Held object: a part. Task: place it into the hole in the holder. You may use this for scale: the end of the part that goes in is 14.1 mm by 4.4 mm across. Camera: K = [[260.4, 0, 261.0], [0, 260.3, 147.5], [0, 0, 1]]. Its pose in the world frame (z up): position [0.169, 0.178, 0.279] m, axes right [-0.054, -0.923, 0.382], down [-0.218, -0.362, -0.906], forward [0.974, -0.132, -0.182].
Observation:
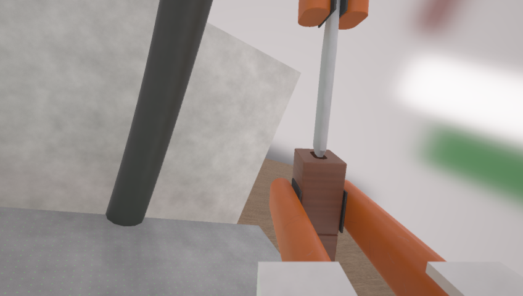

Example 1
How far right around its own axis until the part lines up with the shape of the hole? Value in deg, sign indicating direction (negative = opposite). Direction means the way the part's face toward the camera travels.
0
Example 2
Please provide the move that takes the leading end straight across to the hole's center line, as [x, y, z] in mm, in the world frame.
[0.7, 0.0, 0.0]
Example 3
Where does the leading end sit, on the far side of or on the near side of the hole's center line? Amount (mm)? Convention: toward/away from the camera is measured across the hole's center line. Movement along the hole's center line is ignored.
Unclear from this view: somewhere between 5.0 mm to the near side and 5.0 mm to the far side. A closer look or another angle would help.
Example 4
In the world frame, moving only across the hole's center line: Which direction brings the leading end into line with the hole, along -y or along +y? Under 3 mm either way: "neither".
neither
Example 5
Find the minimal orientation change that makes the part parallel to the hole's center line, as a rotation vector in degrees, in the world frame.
[0, 0, 0]
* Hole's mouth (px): (318, 155)
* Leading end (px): (318, 155)
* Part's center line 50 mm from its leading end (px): (328, 53)
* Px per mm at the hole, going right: 2.0
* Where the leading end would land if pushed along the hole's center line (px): (318, 155)
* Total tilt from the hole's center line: 0°
